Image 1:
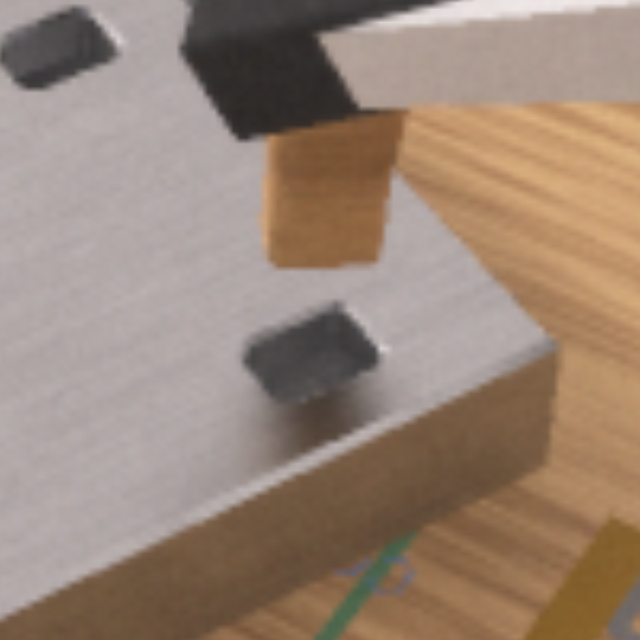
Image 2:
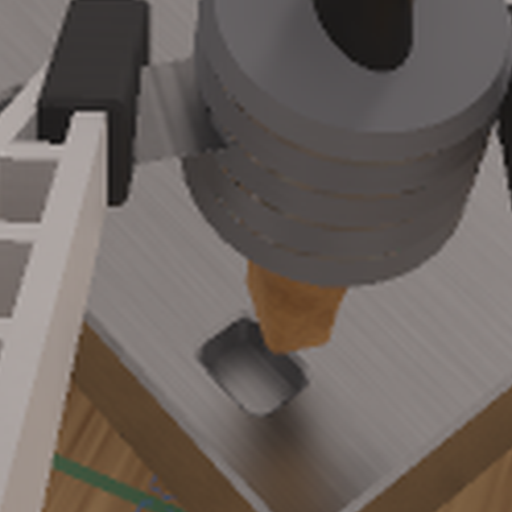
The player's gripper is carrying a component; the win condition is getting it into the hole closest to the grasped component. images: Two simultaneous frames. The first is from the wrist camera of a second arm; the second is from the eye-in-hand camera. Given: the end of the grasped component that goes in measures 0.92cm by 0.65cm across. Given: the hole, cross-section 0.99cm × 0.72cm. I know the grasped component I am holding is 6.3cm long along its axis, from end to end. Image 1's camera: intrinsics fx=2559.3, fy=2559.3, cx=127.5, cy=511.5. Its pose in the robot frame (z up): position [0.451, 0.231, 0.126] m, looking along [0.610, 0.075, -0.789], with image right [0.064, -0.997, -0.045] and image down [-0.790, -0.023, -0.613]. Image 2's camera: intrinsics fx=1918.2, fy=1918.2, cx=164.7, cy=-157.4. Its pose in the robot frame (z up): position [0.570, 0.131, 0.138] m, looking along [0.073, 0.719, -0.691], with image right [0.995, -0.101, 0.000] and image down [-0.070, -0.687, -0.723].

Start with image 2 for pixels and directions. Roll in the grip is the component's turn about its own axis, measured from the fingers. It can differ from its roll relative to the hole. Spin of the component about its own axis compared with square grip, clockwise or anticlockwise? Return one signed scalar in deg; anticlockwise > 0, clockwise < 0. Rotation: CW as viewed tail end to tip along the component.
18
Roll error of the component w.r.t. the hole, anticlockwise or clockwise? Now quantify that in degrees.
Clockwise, 25 deg
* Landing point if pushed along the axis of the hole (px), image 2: (283, 363)
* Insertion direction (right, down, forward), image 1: [0.05, 0.61, 0.79]
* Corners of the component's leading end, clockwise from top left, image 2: (244, 275), (304, 264), (331, 343), (269, 355)
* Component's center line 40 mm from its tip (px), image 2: (348, 60)
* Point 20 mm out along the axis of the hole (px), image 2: (258, 246)
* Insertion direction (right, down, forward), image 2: [0.00, 0.72, 0.69]
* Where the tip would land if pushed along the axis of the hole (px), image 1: (318, 323)
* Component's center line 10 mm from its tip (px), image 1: (330, 143)
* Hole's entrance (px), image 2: (252, 362)
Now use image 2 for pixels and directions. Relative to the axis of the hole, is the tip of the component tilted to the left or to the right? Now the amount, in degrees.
Left, 5 deg
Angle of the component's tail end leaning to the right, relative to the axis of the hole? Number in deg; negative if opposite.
5
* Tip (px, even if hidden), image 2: (287, 309)
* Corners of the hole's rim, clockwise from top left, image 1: (237, 347), (340, 299), (388, 355), (284, 404)
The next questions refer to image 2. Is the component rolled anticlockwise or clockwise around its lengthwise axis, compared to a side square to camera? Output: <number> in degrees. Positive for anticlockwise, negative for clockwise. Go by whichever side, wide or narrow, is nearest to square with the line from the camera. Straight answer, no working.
29
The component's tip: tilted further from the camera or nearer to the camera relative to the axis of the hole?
Further
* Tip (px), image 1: (319, 241)
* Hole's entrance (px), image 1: (312, 351)
